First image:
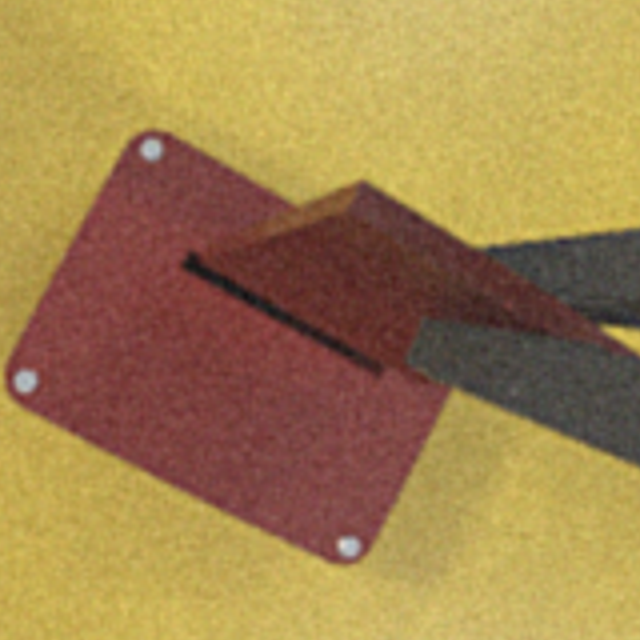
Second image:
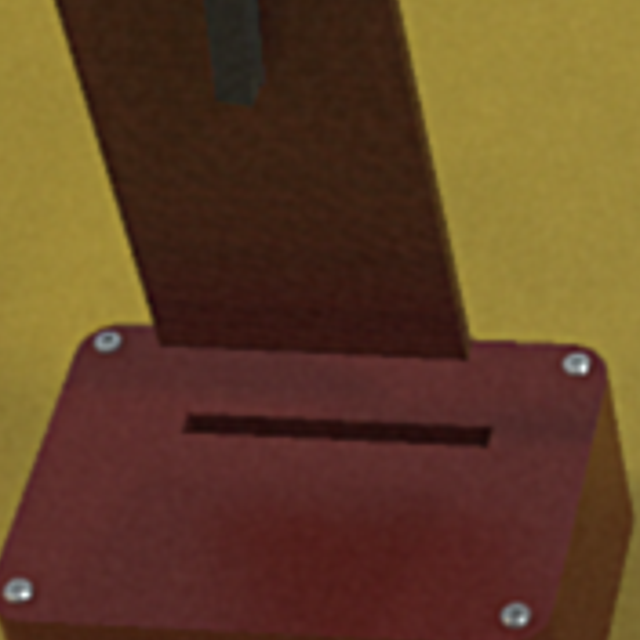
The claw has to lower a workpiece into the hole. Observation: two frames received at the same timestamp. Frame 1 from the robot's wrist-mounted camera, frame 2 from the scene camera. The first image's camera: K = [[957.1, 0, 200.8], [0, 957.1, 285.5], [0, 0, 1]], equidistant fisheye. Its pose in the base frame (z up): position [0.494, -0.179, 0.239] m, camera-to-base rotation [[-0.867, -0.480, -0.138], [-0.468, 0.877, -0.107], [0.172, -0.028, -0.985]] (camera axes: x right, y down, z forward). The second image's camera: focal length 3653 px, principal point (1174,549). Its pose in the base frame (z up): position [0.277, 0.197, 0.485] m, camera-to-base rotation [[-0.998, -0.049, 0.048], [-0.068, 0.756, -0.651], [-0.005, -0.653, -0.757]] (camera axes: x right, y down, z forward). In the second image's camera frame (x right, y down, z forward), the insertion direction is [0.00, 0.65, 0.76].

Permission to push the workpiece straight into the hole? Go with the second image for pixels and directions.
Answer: Yes. It's lined up and straight, so push it straight in.
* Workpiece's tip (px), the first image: (314,315)
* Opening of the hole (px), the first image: (287,315)
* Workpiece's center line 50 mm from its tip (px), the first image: (413,313)
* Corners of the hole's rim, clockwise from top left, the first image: (189,248), (389,360), (380,379), (179,267)
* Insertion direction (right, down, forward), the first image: [-0.17, 0.03, 0.98]
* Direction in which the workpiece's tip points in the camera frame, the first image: [-0.18, 0.03, 0.98]
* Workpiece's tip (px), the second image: (316,346)
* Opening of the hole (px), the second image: (337,429)
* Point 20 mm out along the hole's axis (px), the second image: (315,346)
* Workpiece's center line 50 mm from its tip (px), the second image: (256,117)
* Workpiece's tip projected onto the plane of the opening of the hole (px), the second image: (337,428)
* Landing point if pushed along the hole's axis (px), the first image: (288,314)
